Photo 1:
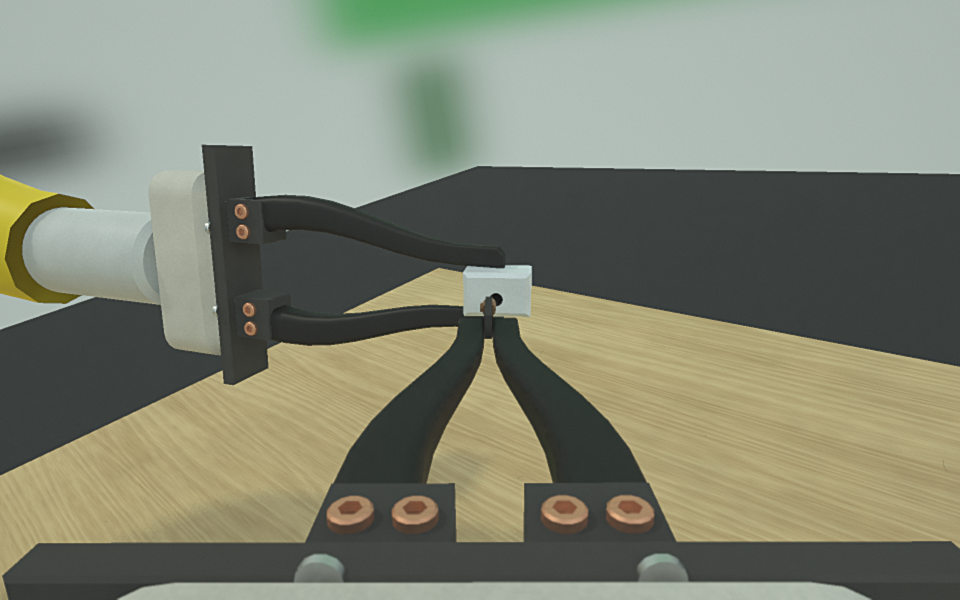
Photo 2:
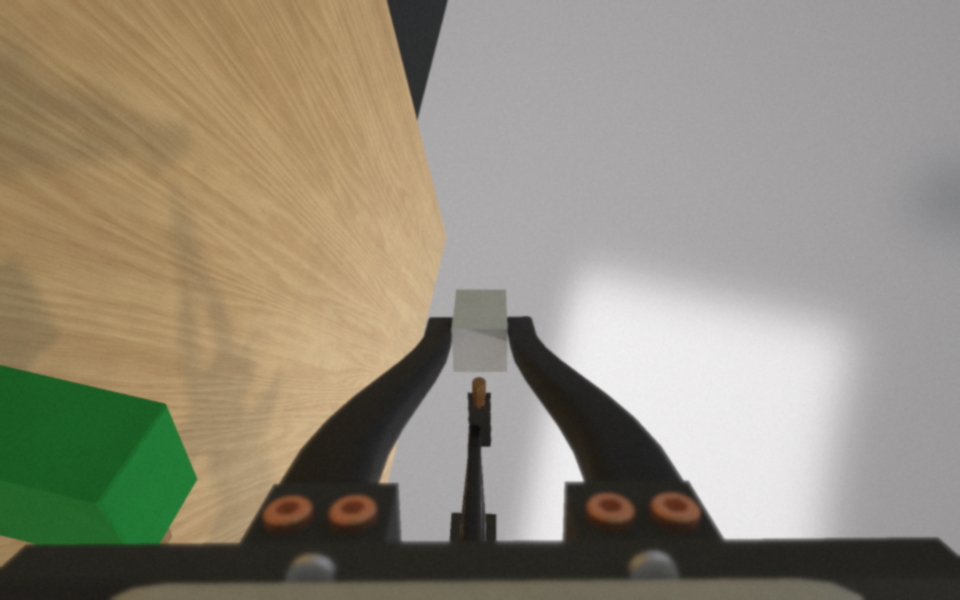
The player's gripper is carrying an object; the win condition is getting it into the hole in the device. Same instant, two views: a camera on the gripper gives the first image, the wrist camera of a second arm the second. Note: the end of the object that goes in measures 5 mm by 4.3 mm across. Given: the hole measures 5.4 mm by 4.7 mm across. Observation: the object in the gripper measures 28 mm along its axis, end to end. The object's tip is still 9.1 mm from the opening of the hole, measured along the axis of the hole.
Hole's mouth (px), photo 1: (496, 299)
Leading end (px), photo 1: (489, 303)
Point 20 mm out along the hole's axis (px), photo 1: (491, 314)
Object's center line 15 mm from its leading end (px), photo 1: (488, 315)
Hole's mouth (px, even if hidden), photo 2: (476, 354)
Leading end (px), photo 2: (478, 381)
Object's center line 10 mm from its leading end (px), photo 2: (479, 405)
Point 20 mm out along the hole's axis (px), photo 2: (477, 405)
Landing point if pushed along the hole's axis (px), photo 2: (478, 356)
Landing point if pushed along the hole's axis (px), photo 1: (491, 297)

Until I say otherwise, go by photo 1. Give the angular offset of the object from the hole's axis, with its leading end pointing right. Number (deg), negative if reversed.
-4.3

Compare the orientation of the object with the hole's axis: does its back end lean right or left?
Right

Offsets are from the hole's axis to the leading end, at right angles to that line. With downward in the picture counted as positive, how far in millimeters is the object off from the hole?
-0.6 mm

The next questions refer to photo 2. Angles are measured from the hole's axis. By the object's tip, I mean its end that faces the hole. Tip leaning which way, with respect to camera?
Toward the camera.

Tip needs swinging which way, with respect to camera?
Away from the camera.
